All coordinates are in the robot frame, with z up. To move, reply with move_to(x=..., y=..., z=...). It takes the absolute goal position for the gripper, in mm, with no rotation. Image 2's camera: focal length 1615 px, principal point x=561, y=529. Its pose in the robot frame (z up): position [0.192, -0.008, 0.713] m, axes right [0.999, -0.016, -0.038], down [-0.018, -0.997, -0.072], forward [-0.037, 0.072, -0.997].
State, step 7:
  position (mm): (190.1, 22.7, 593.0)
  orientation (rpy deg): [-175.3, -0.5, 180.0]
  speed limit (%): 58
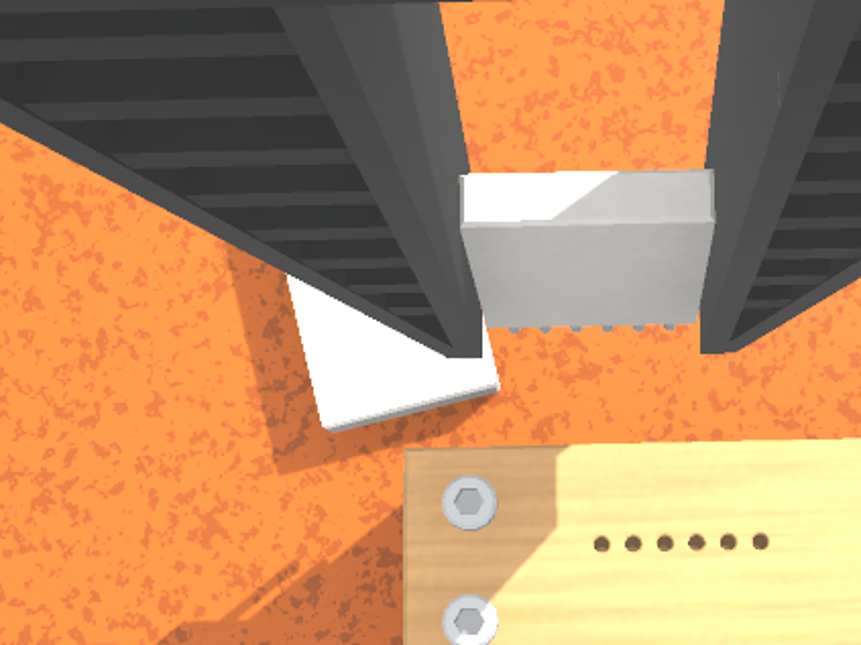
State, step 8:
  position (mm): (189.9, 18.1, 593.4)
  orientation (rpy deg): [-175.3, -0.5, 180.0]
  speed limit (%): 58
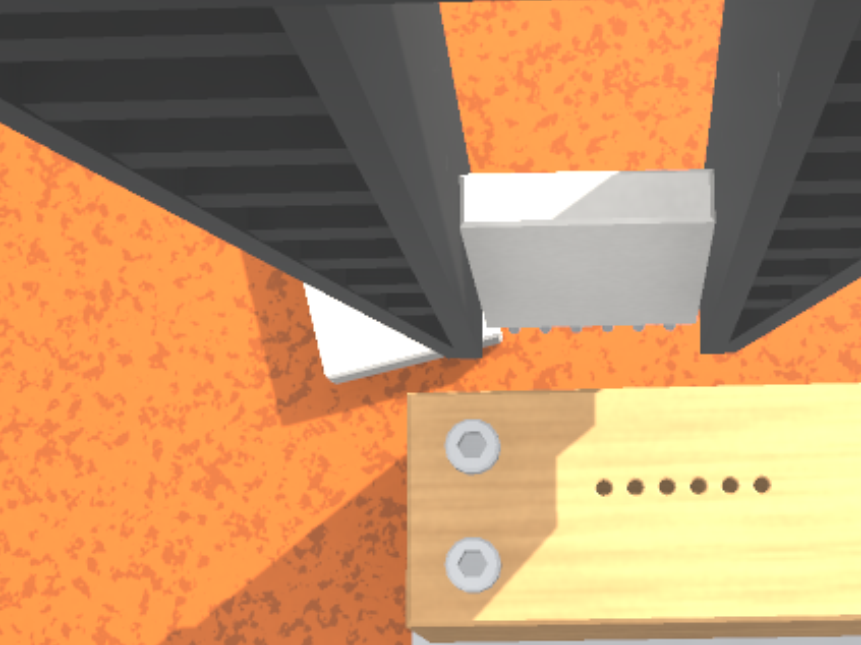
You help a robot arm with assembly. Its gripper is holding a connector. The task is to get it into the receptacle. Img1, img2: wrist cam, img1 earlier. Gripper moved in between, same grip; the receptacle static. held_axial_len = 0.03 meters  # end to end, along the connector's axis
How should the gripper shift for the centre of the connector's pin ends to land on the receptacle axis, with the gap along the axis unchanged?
move_to(x=197.0, y=4.8, z=594.4)

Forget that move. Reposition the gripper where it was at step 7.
move_to(x=190.1, y=22.7, z=593.0)
